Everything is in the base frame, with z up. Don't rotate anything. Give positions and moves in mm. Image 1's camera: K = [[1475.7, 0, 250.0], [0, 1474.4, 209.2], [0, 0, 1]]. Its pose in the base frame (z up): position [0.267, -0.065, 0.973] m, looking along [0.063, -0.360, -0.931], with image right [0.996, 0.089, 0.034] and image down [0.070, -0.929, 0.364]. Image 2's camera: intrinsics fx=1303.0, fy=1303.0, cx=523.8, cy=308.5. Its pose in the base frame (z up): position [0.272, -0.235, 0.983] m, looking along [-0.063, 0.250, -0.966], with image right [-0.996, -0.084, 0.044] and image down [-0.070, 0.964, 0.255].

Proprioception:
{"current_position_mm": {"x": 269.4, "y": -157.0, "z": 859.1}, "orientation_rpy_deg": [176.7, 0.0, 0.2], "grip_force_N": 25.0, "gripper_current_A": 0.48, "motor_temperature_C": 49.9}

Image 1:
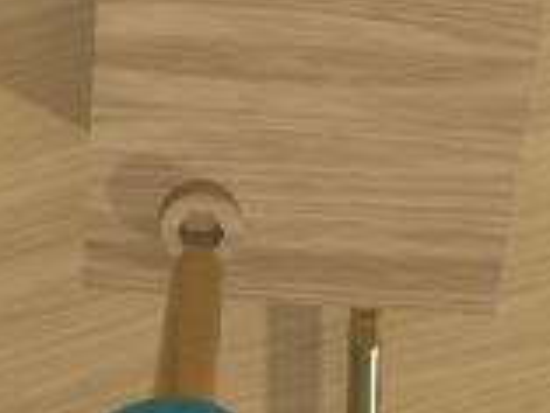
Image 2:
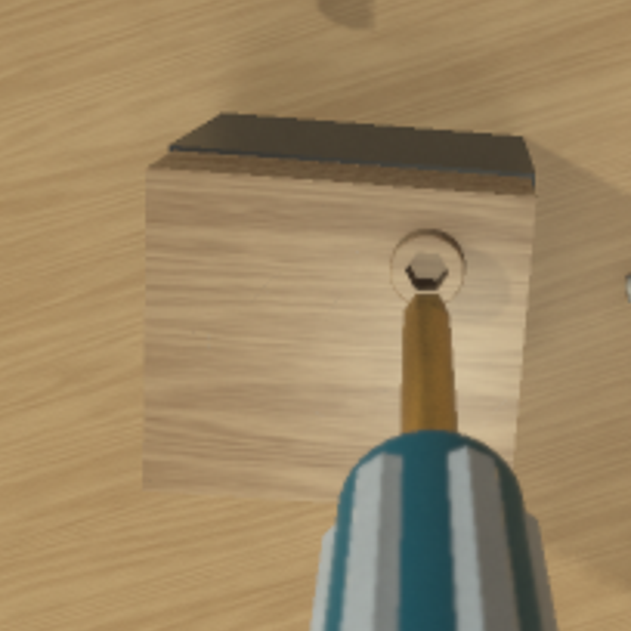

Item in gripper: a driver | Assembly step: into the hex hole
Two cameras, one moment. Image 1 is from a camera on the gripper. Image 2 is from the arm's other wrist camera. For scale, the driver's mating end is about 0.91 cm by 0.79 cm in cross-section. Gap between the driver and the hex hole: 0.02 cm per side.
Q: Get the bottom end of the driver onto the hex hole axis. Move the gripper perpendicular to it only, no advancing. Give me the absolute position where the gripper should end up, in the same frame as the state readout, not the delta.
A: {"x": 270.1, "y": -159.8, "z": 859.1}
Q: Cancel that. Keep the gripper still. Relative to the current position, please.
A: {"x": 0.0, "y": 0.0, "z": 0.0}
